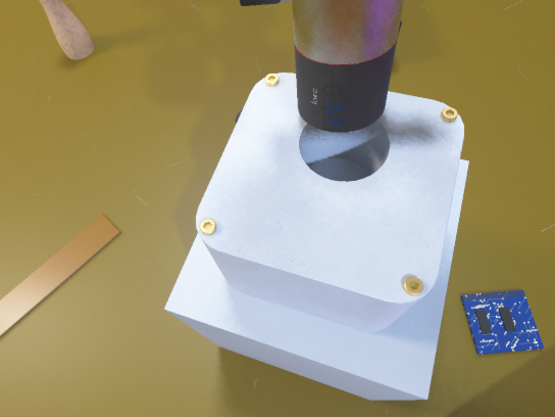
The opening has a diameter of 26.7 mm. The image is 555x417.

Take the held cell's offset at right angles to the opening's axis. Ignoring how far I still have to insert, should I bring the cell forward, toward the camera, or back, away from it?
I should bring it forward.
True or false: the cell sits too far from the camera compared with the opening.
True
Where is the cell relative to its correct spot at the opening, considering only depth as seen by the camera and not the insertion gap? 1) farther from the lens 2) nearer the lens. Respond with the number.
1
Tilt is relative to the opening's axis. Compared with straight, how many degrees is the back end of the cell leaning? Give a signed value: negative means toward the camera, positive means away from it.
+10°
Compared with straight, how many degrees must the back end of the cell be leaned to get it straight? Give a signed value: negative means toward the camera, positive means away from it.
-10°
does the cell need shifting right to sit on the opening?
yes
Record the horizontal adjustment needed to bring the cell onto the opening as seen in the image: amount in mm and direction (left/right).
3 mm right
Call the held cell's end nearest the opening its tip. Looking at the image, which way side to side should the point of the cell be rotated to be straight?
Left
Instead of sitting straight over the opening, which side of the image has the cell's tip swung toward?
Right
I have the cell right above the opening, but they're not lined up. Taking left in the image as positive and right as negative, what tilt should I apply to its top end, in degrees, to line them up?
-4°
